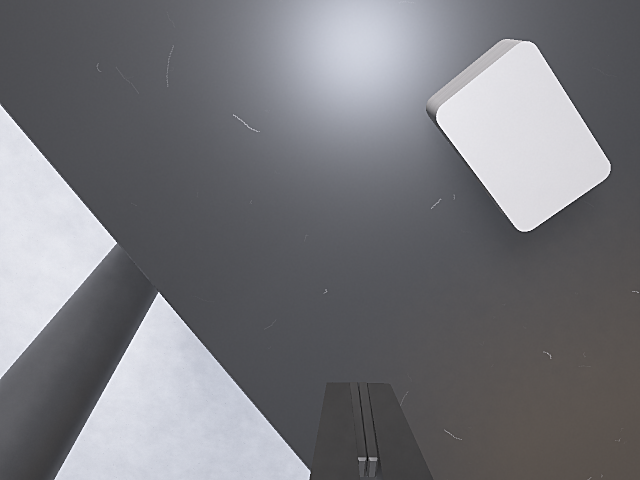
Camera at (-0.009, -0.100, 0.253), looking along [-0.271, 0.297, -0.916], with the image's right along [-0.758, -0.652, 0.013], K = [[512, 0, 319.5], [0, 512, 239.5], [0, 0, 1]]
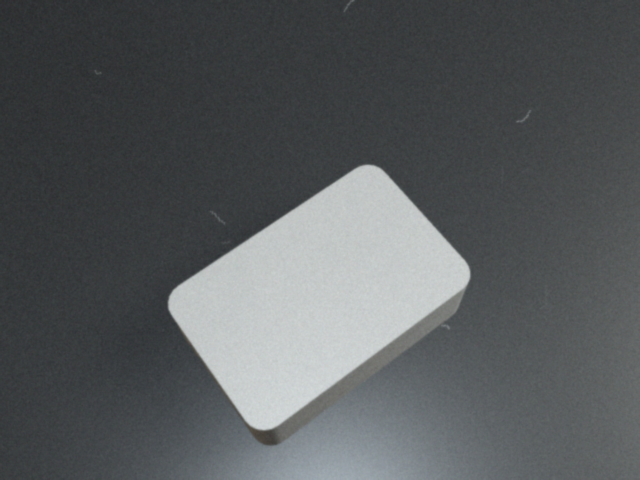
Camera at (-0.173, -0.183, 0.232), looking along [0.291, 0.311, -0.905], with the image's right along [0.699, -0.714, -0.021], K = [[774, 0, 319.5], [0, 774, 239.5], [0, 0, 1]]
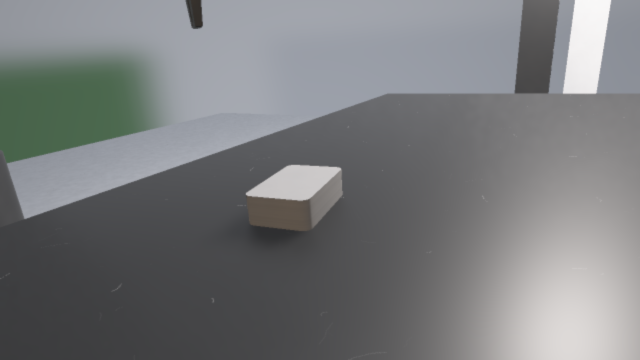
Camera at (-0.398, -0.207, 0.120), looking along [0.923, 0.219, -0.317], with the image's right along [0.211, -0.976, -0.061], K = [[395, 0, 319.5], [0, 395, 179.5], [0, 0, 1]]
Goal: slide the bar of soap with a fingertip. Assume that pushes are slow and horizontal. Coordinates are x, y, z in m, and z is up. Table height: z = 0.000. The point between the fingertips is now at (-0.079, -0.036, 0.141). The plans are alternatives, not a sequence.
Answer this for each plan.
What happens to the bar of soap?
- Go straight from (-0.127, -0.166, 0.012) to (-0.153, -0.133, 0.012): It slides, and turns clockwise by about 20° (seen from above).
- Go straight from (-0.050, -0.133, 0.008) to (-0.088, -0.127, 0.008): It slides along with almost no turn.
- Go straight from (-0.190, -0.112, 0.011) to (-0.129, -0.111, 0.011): It slides, and turns clockwise by about 20° (seen from above).
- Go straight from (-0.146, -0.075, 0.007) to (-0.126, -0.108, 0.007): It slides, and turns counterclockwise by about 20° (seen from above).
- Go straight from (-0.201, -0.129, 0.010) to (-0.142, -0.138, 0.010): It slides, and turns counterclockwise by about 15° (seen from above).
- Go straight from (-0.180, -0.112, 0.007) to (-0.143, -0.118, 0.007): It slides along with almost no turn.
